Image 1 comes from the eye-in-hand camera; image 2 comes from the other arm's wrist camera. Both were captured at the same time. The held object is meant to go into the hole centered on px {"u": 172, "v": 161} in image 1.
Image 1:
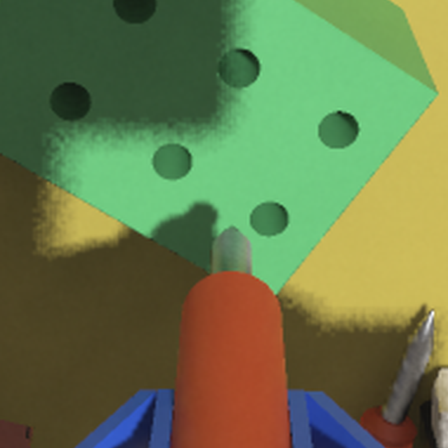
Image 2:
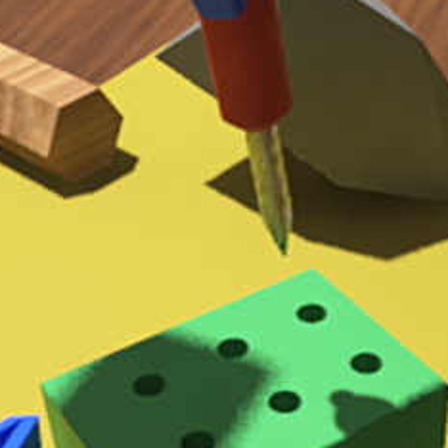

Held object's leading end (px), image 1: (231, 227)
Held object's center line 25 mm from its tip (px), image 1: (231, 316)
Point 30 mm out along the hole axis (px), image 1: (169, 272)
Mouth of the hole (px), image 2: (284, 401)
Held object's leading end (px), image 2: (284, 255)
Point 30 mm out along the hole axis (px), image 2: (278, 250)
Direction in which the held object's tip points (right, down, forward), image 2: [0.17, 0.77, 0.62]
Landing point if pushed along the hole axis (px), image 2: (289, 369)
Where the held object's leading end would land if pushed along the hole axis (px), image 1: (226, 145)
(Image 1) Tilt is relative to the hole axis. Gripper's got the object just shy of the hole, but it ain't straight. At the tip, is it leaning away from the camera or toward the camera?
Away
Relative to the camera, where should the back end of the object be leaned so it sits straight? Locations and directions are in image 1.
Away from the camera
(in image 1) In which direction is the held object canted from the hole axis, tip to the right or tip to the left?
Right
